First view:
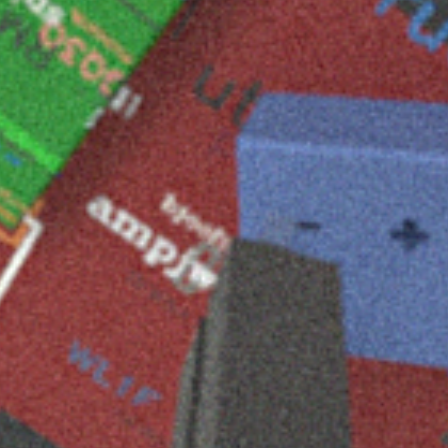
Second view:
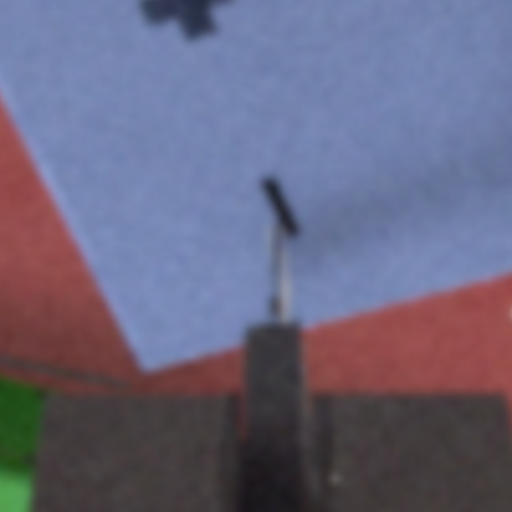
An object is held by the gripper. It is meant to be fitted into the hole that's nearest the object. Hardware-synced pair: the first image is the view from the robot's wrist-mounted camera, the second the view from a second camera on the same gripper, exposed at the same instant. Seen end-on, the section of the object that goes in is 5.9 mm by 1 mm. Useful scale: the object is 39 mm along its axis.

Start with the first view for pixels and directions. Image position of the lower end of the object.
(282, 217)
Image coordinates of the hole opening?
(303, 225)
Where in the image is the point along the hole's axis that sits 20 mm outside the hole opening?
(281, 283)
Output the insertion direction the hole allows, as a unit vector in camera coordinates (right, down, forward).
[0.26, -0.51, 0.82]
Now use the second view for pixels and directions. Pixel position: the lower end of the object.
(279, 253)
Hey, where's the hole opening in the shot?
(280, 207)
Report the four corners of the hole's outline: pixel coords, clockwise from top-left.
(258, 179), (275, 174), (302, 234), (285, 239)
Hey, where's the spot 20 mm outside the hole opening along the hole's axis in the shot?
(275, 377)
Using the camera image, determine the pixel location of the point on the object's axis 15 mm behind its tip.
(278, 372)
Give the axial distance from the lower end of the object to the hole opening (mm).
0
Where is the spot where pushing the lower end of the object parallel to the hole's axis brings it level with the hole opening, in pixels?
(279, 251)
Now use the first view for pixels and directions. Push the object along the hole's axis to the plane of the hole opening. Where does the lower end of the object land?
(283, 216)
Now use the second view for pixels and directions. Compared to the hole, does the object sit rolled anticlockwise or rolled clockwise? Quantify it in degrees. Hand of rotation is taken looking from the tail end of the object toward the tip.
15° clockwise
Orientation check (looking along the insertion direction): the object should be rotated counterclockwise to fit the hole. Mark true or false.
True
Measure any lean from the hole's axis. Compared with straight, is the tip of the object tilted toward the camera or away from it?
The tip is tilted 3° away from the camera.
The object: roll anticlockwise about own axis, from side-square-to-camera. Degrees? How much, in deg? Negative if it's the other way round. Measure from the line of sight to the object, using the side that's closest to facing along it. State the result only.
6
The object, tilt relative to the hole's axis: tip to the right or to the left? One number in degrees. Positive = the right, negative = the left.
-1
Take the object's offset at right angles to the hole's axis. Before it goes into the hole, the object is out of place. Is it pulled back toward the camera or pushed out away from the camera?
Pushed out
